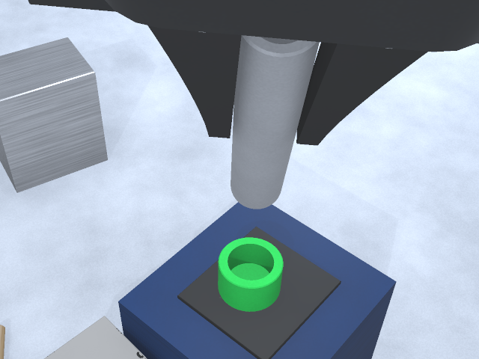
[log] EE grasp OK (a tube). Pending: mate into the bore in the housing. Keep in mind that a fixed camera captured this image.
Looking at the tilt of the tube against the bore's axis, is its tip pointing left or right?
left
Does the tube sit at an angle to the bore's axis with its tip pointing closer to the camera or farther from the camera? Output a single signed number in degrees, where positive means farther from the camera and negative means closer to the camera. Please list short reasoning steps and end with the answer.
If it were straight, the tube would be seen about 45° from end-on
It's seen about 20° from end-on
Its back end leans 45 - 20 = 25° closer to the camera, so its tip points farther from the camera
Answer: 25
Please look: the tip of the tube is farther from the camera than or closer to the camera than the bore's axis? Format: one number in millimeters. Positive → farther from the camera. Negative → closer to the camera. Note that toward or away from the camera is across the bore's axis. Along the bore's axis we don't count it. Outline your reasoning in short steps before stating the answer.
Tip at [256, 184], bore at [250, 261]
Gap along the axis ≈ 42.9 mm
Pushed straight in, it lands at [251, 257]
Its miss has a component of 3.9 px farther from the camera
Scale that way ≈ 1.89 px/mm
Offset = 3.9 / 1.89 = 2.1 mm
Answer: 2.1
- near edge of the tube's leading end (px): [254, 209]
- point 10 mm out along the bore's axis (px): [251, 246]
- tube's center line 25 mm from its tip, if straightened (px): [259, 133]
